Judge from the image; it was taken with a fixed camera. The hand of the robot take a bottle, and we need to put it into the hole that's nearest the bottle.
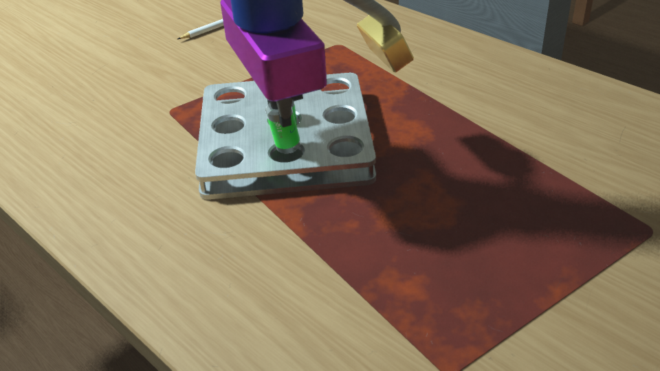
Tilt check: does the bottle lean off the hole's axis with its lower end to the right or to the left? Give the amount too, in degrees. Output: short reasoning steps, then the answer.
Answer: Lower end at (289, 146)
20 mm back along its center line: (284, 130)
If it were straight, that would be at (287, 130)
The difference has a component of 2.7 px to the left
At about 1.03 px/mm, that's 2.7 / 1.03 = 2.6 mm
Its top leans asin(2.6 / 20) = 7° that way, so its lower end points to the right
=> 7° right

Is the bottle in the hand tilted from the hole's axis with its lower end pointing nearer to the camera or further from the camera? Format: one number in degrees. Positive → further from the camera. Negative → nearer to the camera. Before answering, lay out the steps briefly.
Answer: Lower end at (289, 146)
20 mm back along its center line: (284, 130)
If it were straight, that would be at (287, 130)
The difference has a component of 0.3 px nearer to the camera
At about 0.58 px/mm, that's 0.3 / 0.58 = 0.5 mm
Its top leans asin(0.5 / 20) = 1° that way, so its lower end points further from the camera
=> 1

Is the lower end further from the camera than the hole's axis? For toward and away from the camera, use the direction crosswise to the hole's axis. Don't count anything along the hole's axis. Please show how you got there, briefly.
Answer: Lower end at (289, 146), hole at (286, 151)
Gap along the axis ≈ 1.5 mm
Pushed straight in, it lands at (289, 148)
Its miss has a component of 3.0 px further from the camera
Scale that way ≈ 0.59 px/mm
Offset = 3.0 / 0.59 = 5.1 mm
=> Yes

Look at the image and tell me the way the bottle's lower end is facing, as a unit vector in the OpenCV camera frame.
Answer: [0.18, 0.74, 0.64]

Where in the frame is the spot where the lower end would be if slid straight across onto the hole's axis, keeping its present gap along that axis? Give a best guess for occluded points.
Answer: (286, 150)
